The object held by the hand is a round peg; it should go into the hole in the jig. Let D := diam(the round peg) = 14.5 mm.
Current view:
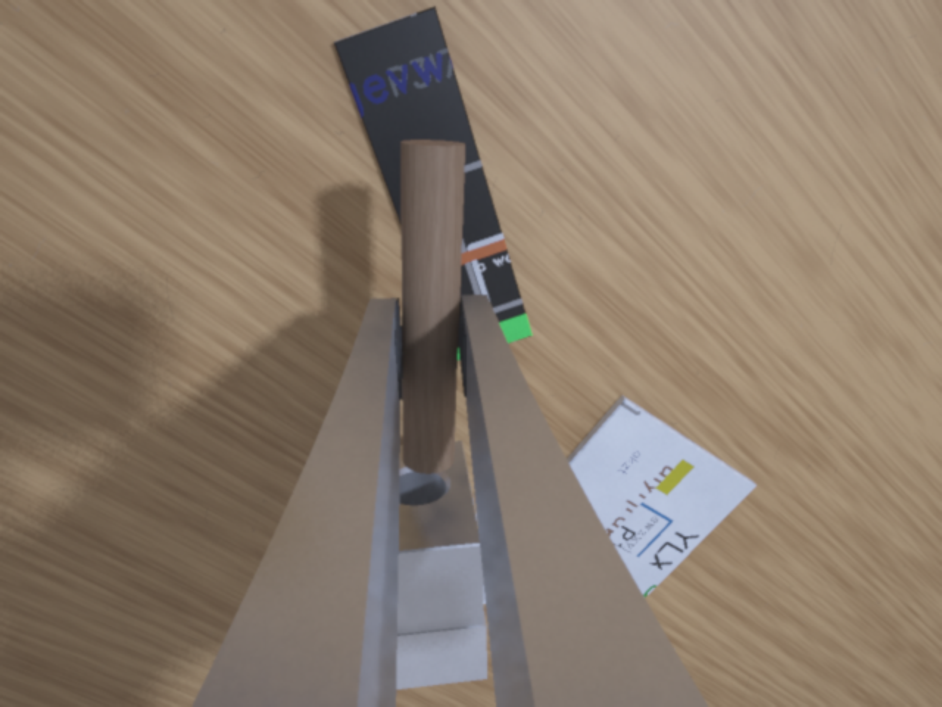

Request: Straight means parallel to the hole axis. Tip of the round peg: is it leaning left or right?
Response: Left.
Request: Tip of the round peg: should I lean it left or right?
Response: Right.
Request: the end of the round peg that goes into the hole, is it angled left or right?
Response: left
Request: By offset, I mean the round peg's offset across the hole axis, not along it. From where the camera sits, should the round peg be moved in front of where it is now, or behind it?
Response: behind
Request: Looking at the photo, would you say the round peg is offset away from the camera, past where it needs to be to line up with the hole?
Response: No
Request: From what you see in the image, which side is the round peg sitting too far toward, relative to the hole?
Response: The right
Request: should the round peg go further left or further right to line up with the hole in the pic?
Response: further left
